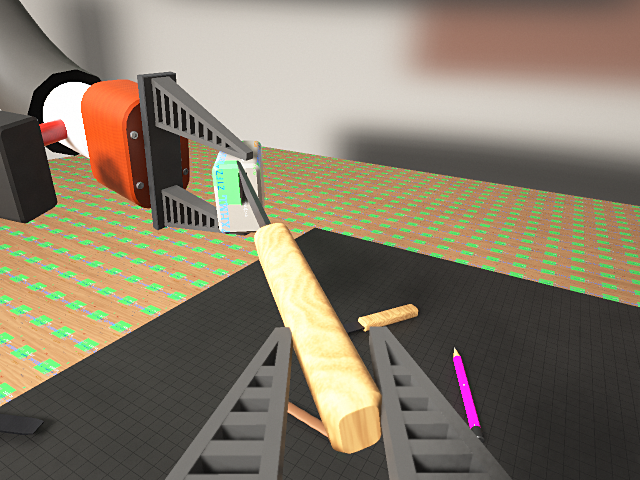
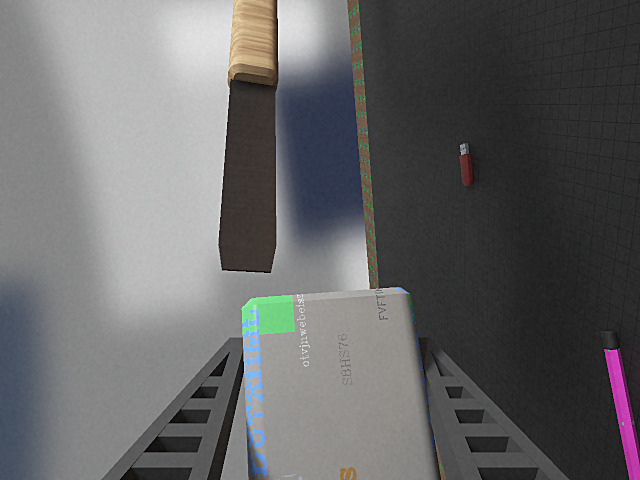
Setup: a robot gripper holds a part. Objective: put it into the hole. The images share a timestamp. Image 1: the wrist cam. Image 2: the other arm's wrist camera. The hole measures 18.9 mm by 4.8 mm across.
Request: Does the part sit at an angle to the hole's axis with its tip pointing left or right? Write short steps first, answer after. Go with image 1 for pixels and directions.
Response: Tip at (240, 172)
50 mm back along its center line: (259, 214)
If it were straight, that would be at (232, 210)
The difference has a component of 27.4 px right
At about 2.46 px/mm, that's 27.4 / 2.46 = 11.1 mm
Its back end leans asin(11.1 / 50) = 13° that way, so its tip points left
Final answer: left
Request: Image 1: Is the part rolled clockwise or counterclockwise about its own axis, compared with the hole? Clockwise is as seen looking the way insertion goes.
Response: counterclockwise
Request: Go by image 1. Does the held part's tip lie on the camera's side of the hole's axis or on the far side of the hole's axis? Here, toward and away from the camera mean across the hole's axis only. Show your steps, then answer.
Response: Image 1: tip at (240, 172), hole at (243, 189)
Image 2: tip at (246, 270), hole at (296, 304)
Let g be the gap along the axis, d the offset away from image 1's camera, and s the offset to the right in image 1
s ≈ -3.4 mm
In image 1 it looks -8.1 mm out along the axis: 0.35 g + 0.94 d + 0.02 s = -8.1
In image 2 it looks 10.2 mm out along the axis: 0.99 g + 0.03 d - 0.16 s = 10.2
Solving: g = 10.1 mm, d = -12.3 mm
Final answer: camera's side
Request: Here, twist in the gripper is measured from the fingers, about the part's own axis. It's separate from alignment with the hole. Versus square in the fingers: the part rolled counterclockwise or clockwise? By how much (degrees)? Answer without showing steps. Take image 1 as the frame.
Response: counterclockwise, 8°
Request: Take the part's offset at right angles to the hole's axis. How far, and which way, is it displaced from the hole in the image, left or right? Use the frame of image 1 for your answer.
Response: 3.4 mm left
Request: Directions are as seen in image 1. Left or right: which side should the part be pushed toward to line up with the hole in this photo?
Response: right
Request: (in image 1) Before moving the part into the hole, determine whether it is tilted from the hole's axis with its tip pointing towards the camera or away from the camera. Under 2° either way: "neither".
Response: neither
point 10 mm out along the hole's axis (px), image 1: (242, 195)
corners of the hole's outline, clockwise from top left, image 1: (237, 172), (246, 172), (249, 205), (240, 205)
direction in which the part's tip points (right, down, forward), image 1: [-0.32, -0.48, 0.82]
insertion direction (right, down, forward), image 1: [-0.10, -0.45, 0.89]
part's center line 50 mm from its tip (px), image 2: (251, 135)
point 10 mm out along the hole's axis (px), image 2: (293, 268)
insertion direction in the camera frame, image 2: [0.09, 0.95, -0.31]
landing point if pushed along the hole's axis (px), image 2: (248, 308)
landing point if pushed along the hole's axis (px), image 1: (241, 166)
